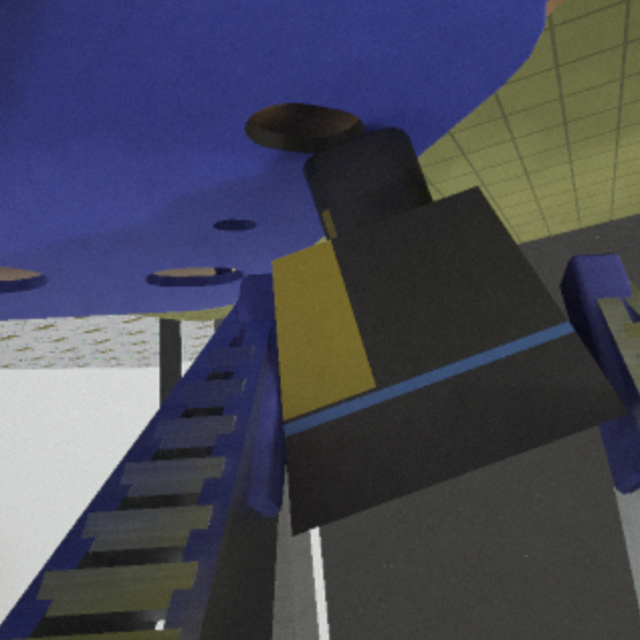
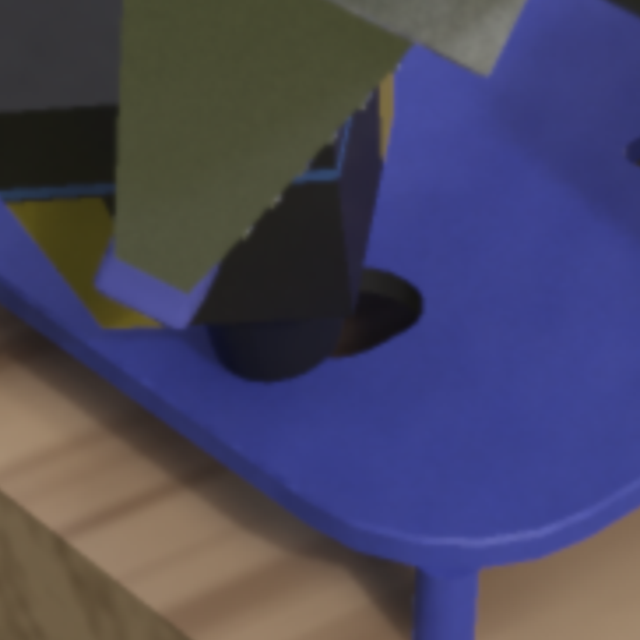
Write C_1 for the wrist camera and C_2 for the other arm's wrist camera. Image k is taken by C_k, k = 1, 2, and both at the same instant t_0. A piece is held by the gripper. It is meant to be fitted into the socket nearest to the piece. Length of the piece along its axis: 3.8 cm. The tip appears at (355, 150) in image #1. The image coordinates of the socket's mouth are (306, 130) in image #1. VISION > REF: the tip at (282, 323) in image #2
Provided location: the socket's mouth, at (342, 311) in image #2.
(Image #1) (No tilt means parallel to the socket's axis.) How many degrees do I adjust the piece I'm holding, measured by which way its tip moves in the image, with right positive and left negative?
11°

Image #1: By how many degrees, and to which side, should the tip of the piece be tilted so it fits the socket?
11° to the right

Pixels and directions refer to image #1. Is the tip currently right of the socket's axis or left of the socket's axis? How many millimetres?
right, 5.9 mm

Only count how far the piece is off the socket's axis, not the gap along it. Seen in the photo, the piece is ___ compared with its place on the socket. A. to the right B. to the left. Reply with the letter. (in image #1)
A

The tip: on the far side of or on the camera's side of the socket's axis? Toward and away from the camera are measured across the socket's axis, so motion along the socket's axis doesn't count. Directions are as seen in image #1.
far side

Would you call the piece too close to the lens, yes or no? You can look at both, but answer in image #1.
No

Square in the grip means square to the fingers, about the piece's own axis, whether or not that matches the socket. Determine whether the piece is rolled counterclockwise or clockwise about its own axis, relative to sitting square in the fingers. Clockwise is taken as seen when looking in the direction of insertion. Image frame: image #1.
counterclockwise

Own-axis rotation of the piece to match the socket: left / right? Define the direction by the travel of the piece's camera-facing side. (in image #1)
right

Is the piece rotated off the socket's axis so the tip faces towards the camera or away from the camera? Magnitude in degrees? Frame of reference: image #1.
towards, 10 deg

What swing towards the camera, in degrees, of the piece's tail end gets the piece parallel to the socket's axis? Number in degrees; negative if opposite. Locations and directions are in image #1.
10
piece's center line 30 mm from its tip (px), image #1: (432, 368)
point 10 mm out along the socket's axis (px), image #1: (314, 203)
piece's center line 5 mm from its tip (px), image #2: (269, 279)
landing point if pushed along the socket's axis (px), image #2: (282, 340)
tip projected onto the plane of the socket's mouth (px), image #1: (353, 138)

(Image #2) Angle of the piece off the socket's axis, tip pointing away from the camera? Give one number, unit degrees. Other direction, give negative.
8

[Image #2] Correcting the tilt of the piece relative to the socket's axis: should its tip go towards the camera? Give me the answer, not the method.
yes
